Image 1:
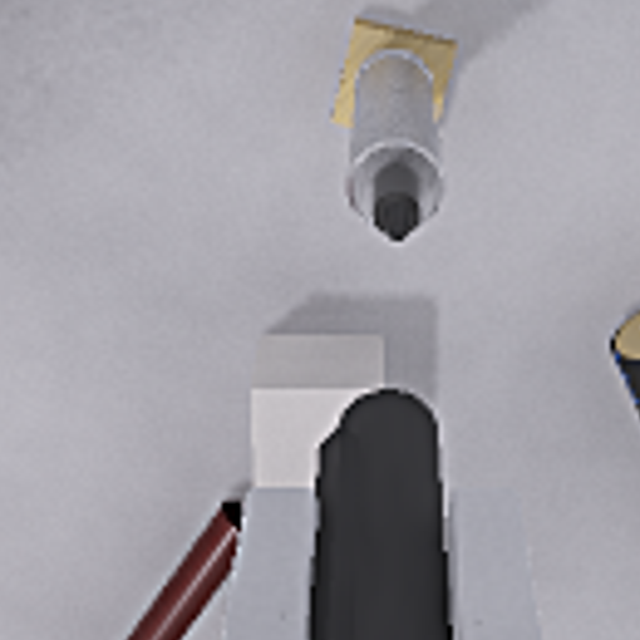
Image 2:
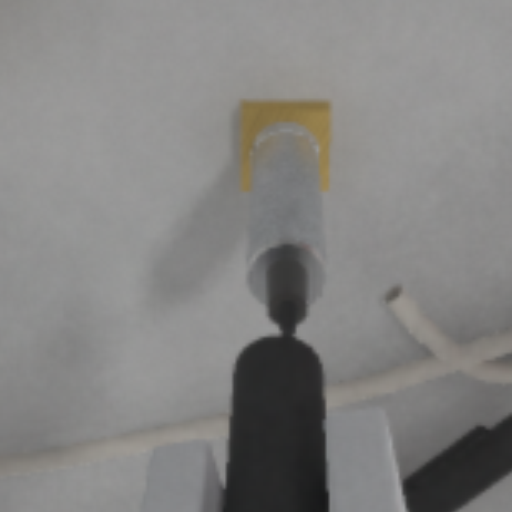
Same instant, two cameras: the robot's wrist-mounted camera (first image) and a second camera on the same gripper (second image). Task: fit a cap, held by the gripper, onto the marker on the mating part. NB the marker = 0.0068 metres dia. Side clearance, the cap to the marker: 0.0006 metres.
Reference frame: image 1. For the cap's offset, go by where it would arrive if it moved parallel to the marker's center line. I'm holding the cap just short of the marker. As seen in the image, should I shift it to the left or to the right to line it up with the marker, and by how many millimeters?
To the right, 1 mm
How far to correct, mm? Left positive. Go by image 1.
-1 mm
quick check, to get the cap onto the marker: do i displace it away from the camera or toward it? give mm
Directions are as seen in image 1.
toward the camera, 11 mm
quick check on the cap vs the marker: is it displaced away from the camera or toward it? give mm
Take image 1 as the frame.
away from the camera, 11 mm
